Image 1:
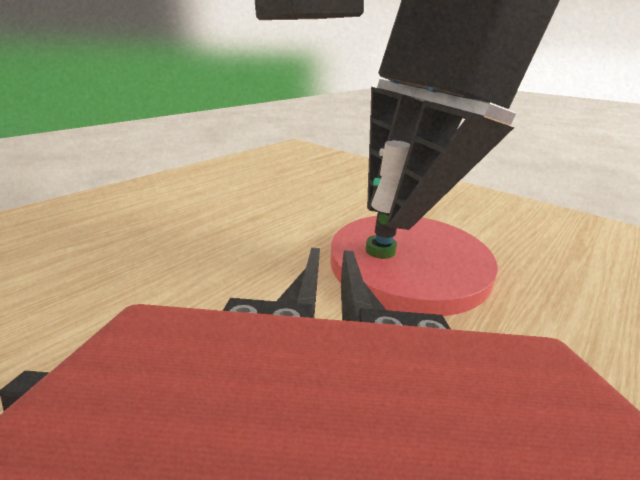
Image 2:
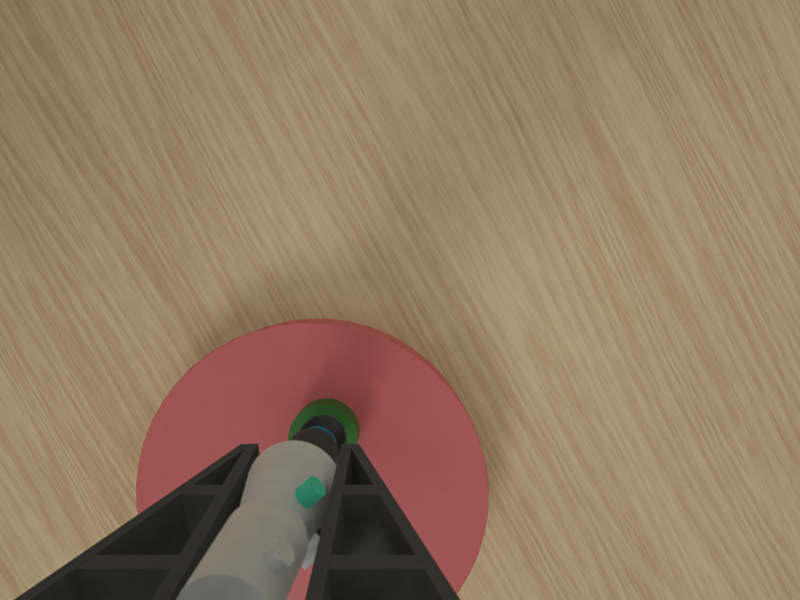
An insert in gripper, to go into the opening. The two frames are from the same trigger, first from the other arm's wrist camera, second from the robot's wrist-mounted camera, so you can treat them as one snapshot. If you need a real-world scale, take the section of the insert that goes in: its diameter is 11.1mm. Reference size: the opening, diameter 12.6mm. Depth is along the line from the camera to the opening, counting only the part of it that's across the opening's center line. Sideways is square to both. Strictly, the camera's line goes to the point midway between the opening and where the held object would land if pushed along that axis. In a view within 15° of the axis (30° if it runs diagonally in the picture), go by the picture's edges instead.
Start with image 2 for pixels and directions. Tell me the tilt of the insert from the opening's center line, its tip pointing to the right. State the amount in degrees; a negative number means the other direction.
1

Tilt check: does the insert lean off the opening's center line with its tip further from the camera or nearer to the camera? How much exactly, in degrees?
0°

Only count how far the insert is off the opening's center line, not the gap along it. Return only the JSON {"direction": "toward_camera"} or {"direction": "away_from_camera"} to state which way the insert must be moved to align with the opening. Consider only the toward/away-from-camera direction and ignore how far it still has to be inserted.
{"direction": "toward_camera"}

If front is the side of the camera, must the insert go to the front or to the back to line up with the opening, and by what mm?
To the front, 1.3 mm.
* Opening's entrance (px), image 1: [381, 242]
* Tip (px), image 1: [384, 240]
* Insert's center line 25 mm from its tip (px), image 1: [389, 204]
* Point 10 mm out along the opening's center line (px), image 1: [383, 228]
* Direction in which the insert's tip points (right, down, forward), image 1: [-0.03, 0.86, 0.50]
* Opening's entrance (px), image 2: [322, 439]
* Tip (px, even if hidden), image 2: [317, 444]
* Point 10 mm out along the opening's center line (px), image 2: [315, 453]
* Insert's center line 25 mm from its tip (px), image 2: [293, 488]
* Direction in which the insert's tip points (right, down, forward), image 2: [0.02, -0.05, 1.00]
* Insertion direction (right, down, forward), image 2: [0.00, -0.05, 1.00]
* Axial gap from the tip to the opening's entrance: 1.9 mm
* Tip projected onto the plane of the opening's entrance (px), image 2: [318, 442]
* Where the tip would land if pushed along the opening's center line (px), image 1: [383, 242]

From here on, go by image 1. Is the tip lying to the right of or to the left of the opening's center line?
Right

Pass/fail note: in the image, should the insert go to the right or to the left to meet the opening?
To the left

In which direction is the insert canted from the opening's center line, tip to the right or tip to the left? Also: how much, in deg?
1° left
